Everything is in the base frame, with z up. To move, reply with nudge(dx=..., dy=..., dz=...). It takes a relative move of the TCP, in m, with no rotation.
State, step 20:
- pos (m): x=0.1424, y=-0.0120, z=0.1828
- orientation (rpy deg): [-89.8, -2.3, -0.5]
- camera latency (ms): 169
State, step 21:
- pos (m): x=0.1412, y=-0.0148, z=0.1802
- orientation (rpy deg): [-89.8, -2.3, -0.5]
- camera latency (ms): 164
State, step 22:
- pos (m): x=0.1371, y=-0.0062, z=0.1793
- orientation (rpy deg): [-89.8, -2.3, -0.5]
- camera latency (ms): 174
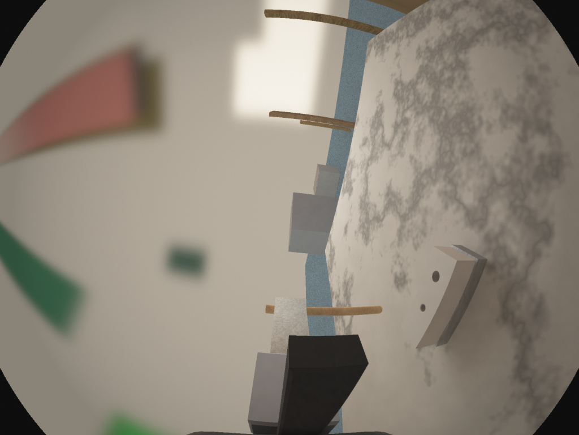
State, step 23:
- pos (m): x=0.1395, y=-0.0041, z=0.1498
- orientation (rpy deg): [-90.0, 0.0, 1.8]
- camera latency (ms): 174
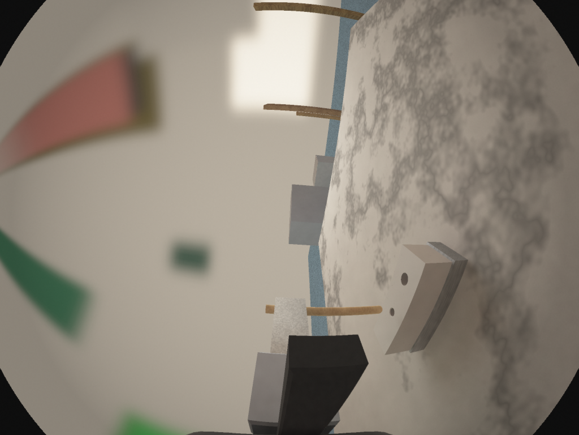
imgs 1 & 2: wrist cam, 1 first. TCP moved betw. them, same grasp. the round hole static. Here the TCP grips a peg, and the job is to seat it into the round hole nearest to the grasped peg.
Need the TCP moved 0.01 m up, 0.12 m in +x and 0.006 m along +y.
nudge(dx=0.1200, dy=0.0060, dz=0.0100)
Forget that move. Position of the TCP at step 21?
x=0.1412, y=-0.0148, z=0.1802
